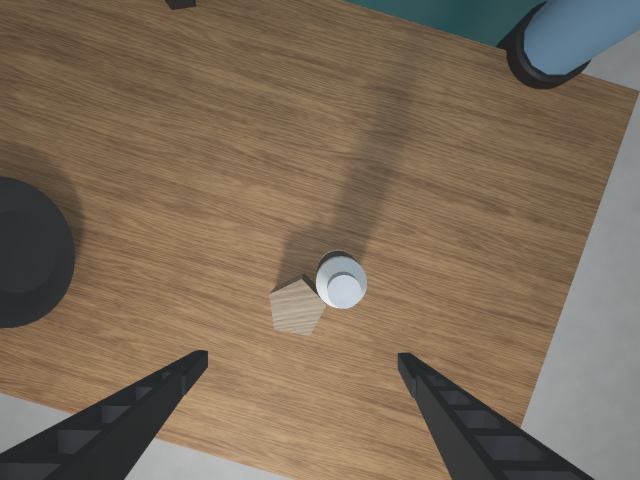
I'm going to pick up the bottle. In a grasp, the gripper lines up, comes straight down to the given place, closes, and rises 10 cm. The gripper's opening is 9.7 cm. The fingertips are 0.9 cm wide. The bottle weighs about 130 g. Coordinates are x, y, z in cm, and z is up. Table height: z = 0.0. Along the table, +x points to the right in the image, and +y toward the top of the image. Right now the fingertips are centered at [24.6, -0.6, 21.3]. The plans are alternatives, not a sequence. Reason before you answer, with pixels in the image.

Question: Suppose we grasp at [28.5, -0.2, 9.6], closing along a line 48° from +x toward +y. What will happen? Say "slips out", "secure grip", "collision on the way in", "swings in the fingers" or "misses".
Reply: Open fingertips: [318, 334] and [391, 256]
Their height above the table: 9.6 cm
Way in: clear.
The fingers overlap it by 2.4 cm from their tips.
They meet a corner or a slope.
That's too steep for friction to hold.
Answer: slips out

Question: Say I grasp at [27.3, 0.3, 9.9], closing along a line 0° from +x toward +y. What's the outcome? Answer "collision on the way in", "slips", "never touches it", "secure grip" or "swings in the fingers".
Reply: Open fingertips: [287, 290] and [395, 291]
Their height above the table: 9.9 cm
Way in: clear.
The fingers overlap it by 2.1 cm from their tips.
Width at the pads: 2.9 cm
Once gripped, the pads press on it about 20° from head-on.
Weight: about 130 g
Center of mass: [339, 276], 0.4 cm horizontally from the middle of where it's gripped
The pads can hold that.
Answer: secure grip

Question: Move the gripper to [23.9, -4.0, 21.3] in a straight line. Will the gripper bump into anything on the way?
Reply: Path of the gripper's tip: [302, 359] to [288, 422]
Height above the table: 21.3 cm to 21.3 cm
Nothing is in the way.
Answer: No

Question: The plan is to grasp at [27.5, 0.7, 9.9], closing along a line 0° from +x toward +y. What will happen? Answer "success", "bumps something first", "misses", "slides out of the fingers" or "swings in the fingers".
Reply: Open fingertips: [289, 286] and [397, 287]
Their height above the table: 9.9 cm
Way in: clear.
The fingers overlap it by 2.1 cm from their tips.
Width at the pads: 2.9 cm
Once gripped, the pads press on it about 30° from head-on.
Weight: about 130 g
Center of mass: [339, 276], 0.0 cm horizontally from the middle of where it's gripped
The pads can hold that.
Answer: success

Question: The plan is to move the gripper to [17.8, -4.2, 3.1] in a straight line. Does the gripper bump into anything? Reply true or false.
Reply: Path of the gripper's tip: [302, 359] to [254, 316]
Height above the table: 21.3 cm to 3.1 cm
After 19.0 cm, a finger hits the pentagonal block at [298, 321].
Answer: true
